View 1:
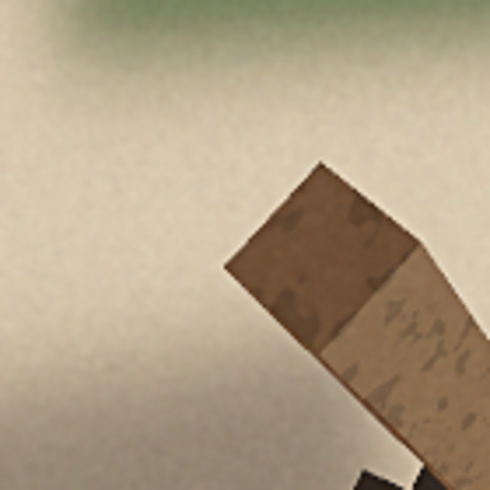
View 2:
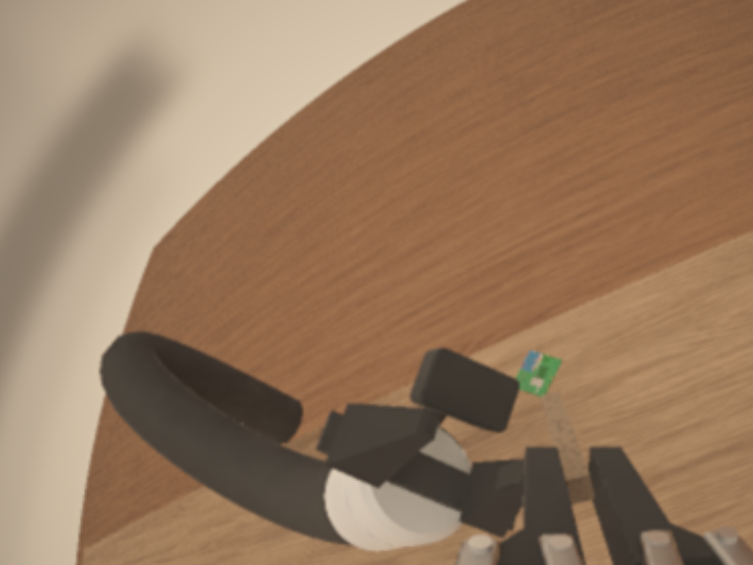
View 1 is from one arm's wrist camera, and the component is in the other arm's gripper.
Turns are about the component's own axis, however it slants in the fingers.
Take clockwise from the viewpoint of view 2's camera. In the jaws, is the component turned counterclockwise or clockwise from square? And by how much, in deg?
counterclockwise, 16°
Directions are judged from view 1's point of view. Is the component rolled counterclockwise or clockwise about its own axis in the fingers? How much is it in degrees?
clockwise, 16°
